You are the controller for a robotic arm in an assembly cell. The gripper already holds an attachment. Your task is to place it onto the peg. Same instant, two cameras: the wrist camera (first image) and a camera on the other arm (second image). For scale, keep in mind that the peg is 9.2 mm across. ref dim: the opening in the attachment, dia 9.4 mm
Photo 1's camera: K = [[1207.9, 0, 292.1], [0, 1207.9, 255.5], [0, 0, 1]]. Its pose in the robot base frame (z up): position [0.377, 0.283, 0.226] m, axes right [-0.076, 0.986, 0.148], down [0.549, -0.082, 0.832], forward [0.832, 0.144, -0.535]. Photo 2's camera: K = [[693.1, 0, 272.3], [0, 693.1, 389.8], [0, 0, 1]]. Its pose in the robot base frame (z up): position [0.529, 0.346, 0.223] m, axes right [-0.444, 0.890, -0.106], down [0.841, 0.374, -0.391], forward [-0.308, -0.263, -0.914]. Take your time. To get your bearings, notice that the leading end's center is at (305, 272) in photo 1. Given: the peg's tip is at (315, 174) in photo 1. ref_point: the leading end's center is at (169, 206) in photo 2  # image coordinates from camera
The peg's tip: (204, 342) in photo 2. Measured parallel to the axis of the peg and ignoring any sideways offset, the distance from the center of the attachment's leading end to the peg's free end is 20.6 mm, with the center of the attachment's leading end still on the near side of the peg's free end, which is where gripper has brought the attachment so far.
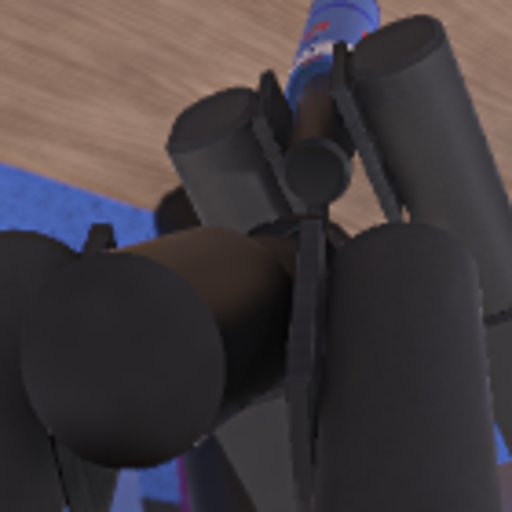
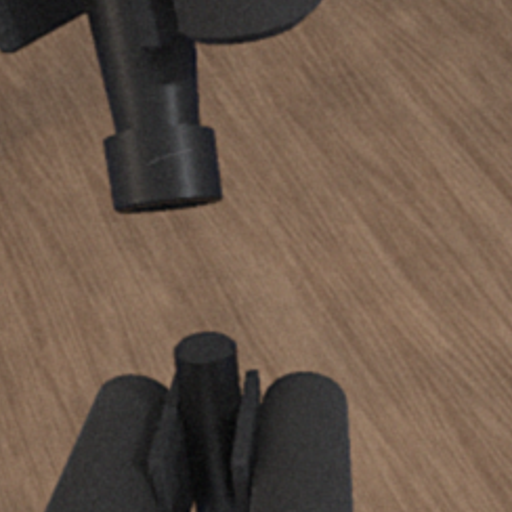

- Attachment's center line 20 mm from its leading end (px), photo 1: (249, 299)
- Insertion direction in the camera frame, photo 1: [0.08, -0.38, 0.92]
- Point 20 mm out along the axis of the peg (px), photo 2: (188, 201)
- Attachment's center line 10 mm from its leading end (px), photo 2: (156, 120)
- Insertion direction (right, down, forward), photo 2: [0.05, 0.87, 0.50]
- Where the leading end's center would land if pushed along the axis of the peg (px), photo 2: (188, 357)
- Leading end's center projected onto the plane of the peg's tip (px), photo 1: (316, 208)
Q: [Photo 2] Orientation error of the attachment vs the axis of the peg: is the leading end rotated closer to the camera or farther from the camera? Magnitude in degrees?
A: 19.3 degrees closer
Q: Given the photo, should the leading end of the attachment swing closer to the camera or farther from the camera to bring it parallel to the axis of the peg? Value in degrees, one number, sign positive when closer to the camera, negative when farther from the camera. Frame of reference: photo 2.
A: -19.3
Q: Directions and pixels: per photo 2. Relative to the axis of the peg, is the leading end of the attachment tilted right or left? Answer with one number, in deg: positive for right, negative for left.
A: 1.2
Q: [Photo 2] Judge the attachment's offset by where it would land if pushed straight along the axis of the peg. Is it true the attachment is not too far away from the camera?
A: Yes
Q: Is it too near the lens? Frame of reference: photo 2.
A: Yes
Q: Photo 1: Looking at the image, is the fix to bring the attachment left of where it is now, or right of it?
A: The fix is to bring it left.
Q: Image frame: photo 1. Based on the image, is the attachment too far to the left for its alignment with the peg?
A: No
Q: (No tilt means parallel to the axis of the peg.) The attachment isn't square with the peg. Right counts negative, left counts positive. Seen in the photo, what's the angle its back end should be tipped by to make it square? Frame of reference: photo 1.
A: -14.1°
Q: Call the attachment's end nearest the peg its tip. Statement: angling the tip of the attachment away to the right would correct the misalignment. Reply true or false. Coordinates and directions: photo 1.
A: false
